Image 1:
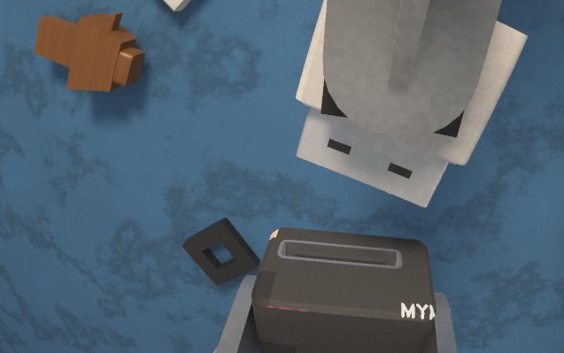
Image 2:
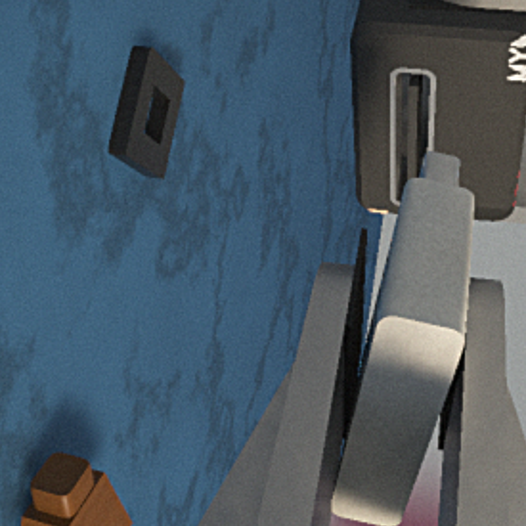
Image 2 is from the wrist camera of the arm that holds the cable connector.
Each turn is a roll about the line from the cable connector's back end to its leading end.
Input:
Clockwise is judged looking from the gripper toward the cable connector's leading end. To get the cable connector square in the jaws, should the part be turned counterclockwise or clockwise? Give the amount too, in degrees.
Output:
7° counterclockwise
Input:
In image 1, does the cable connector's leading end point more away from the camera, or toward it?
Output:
away
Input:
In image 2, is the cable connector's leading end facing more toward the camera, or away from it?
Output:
away
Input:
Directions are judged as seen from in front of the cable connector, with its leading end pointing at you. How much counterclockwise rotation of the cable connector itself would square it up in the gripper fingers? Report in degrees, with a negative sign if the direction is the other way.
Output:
-7
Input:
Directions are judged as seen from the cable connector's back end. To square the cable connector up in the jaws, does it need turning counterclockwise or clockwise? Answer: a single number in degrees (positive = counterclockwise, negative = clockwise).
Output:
+7
